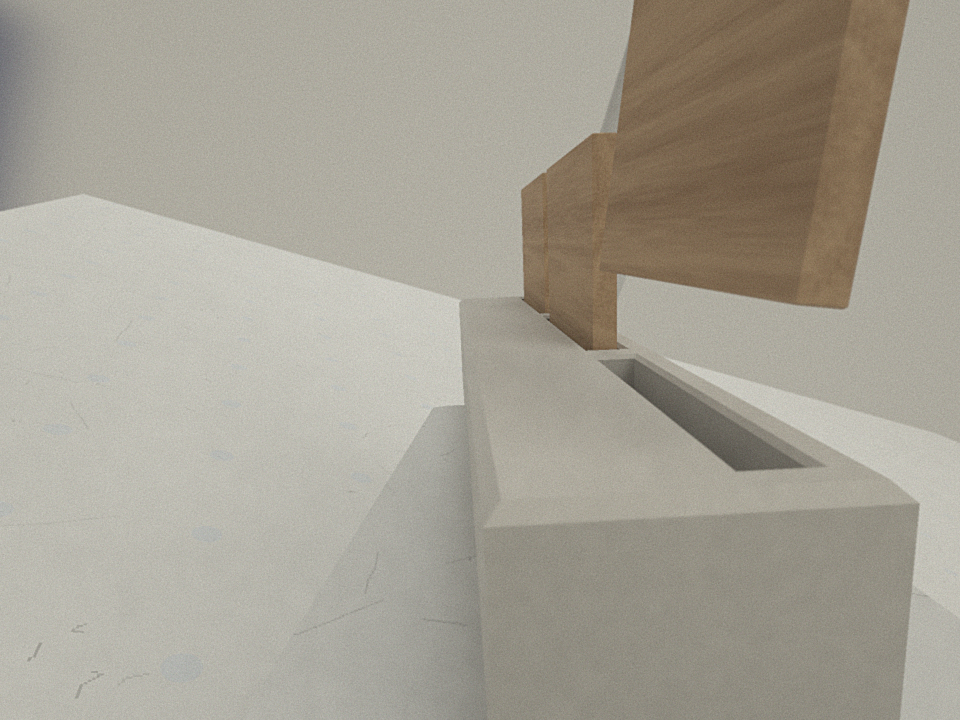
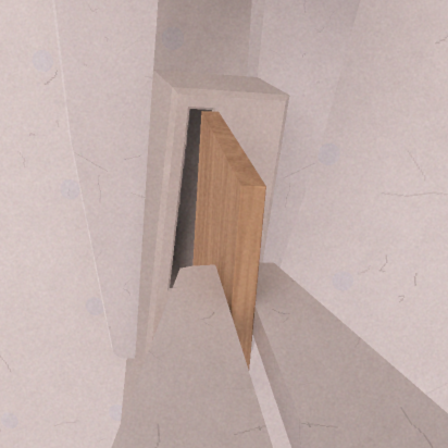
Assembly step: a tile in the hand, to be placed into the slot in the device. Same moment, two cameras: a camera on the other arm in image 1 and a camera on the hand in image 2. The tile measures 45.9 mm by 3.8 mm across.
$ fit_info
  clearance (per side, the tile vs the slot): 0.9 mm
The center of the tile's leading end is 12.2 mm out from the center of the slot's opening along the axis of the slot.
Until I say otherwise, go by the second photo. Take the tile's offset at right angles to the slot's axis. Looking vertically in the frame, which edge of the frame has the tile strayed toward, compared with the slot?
The top edge
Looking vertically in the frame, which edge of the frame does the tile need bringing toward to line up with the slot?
The bottom edge
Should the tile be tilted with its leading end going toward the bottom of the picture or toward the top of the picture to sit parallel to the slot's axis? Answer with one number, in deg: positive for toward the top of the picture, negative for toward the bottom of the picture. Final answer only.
1
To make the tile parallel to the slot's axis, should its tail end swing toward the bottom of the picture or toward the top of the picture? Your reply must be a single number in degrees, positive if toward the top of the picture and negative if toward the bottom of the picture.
-1
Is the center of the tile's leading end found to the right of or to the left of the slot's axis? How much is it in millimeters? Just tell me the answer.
Right, 0.4 mm
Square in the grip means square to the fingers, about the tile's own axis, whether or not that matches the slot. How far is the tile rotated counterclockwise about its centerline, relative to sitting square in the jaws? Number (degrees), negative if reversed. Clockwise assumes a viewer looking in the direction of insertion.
-4
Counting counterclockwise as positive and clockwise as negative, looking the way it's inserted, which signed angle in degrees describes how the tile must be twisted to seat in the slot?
-3°
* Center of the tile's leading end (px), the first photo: (680, 283)
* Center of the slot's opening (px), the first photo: (669, 392)
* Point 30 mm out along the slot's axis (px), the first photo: (673, 107)
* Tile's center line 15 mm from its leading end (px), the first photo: (704, 131)
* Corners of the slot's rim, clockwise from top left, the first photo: (596, 356), (634, 354), (814, 464), (740, 468)
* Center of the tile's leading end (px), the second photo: (204, 208)
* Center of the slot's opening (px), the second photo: (190, 203)
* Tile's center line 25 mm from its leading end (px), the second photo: (218, 251)
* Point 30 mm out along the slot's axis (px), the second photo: (222, 252)
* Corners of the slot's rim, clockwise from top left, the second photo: (190, 109), (212, 110), (190, 288), (169, 288)
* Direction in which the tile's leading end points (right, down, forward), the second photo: [-0.07, -0.35, 0.94]
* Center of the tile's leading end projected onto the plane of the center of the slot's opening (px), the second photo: (192, 191)
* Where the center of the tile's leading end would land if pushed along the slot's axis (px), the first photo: (678, 399)
